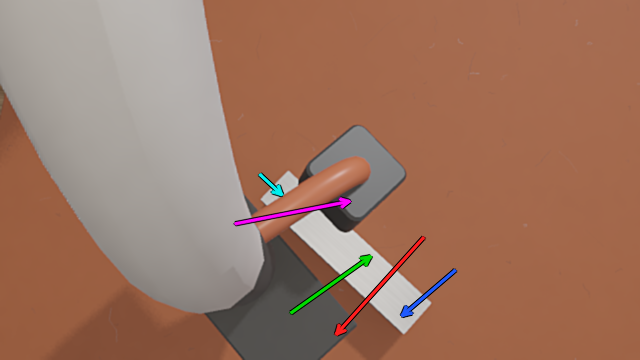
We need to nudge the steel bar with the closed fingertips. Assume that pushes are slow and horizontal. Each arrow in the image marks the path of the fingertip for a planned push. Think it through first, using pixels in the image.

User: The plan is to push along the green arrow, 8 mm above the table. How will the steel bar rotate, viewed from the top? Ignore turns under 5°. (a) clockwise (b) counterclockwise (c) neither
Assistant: Center of mass: (343, 251)
Path: (291, 312) to (370, 256)
Looking along the push, its line passes 14 mm right of the center of mass.
Pushing on the right turns it counterclockwise.
Answer: b
